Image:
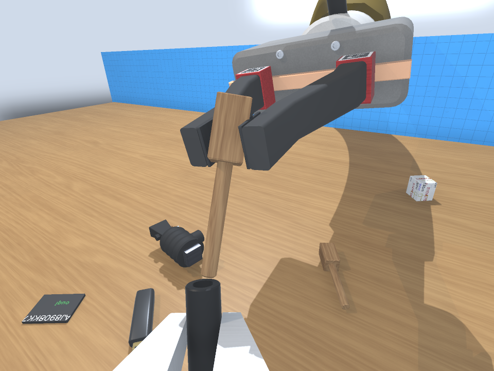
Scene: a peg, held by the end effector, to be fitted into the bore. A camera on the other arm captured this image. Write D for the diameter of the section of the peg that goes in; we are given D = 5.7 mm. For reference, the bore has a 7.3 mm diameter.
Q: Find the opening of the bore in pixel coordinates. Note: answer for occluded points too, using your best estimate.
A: (202,283)
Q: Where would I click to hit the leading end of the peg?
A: (208,275)
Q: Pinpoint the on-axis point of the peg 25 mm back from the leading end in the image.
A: (218,206)
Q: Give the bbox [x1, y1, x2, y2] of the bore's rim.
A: [192, 280, 213, 287]
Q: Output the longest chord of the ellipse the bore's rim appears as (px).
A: 22
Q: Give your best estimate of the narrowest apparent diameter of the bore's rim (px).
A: 7
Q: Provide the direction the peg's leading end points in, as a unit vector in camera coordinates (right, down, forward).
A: [-0.15, 0.99, -0.02]
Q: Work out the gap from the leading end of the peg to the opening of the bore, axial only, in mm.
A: 1.8
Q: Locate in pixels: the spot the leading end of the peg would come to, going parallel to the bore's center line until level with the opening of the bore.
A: (208,280)
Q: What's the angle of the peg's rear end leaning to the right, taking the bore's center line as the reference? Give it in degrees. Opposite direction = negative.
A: 11
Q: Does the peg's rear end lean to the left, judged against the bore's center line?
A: no
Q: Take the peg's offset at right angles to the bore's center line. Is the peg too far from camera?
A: Yes
